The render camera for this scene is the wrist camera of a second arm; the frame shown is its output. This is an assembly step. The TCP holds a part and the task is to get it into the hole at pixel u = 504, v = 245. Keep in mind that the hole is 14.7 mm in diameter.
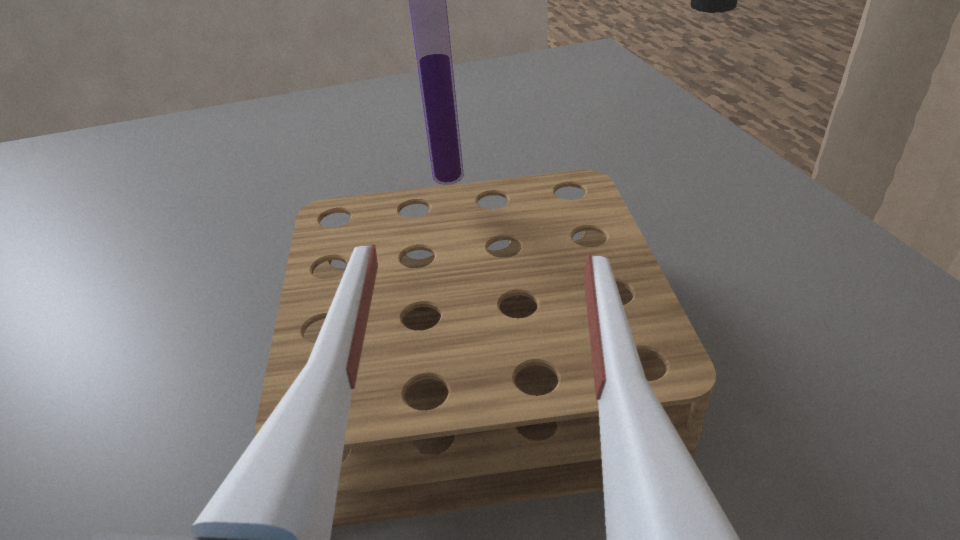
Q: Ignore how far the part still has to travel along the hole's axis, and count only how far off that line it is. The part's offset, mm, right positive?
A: -22.1 mm

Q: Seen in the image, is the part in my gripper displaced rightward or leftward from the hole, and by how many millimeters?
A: Leftward, 22.1 mm

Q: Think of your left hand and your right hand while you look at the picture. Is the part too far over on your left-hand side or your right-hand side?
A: It's too far over on the left-hand side.

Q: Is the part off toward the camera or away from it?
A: away
